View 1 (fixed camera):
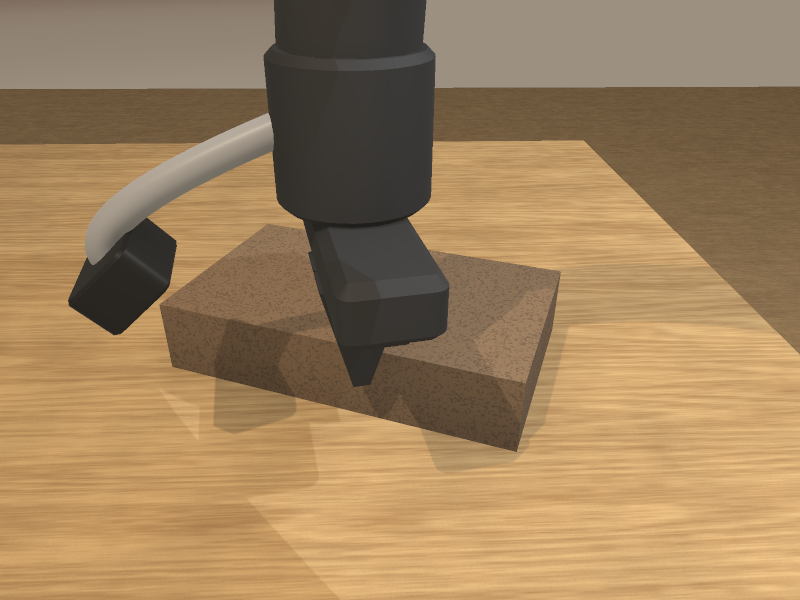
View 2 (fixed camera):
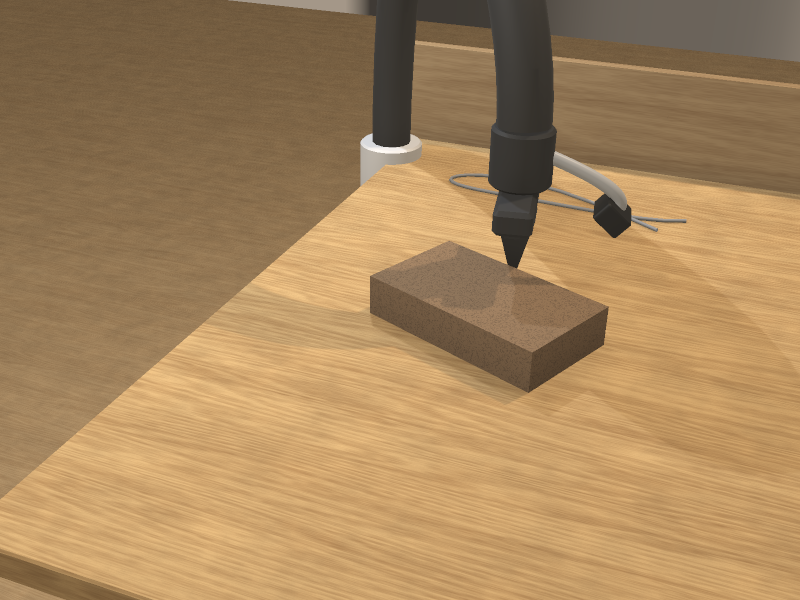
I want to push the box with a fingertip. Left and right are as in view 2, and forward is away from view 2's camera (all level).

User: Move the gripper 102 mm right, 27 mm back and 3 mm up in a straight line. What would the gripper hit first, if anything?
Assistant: Nothing
